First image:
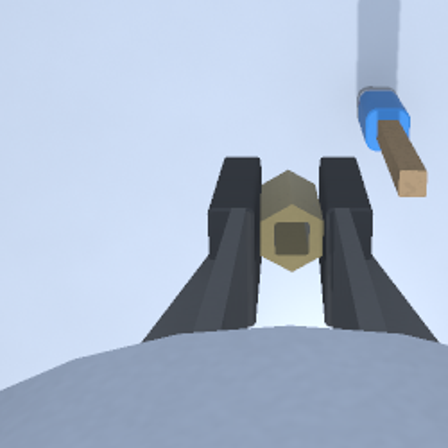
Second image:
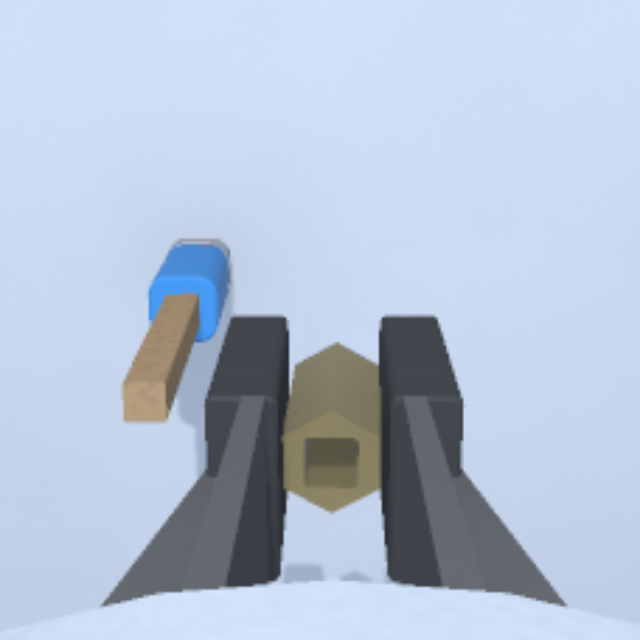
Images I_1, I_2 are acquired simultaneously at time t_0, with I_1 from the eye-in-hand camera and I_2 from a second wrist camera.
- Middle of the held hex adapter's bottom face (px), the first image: [288, 198]
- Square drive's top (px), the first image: [412, 184]
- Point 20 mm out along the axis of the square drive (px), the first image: [427, 214]
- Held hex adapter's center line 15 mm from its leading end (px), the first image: [290, 220]
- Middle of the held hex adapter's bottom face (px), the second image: [337, 386]
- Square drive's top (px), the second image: [144, 402]
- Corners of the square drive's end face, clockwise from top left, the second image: [121, 382], [165, 382], [167, 422], [124, 423]
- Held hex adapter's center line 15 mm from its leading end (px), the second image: [334, 427]
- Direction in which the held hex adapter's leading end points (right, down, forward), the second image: [0.03, -0.37, 0.93]
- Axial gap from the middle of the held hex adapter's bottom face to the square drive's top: 2.0 mm
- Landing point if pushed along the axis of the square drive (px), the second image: [336, 382]
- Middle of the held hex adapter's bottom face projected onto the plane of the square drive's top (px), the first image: [288, 196]

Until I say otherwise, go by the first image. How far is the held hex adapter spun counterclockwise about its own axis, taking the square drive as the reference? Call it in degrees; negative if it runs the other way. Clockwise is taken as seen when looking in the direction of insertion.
0.0

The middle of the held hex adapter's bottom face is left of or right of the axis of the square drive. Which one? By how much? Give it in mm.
28.3 mm left

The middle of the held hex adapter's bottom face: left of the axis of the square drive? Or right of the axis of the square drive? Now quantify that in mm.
28.3 mm left

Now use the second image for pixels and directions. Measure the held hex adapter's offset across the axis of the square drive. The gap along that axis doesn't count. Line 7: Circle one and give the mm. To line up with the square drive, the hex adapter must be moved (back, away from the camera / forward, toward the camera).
Back, away from the camera, 8.7 mm

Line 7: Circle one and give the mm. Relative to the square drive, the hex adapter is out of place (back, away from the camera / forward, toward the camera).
Forward, toward the camera, 8.7 mm
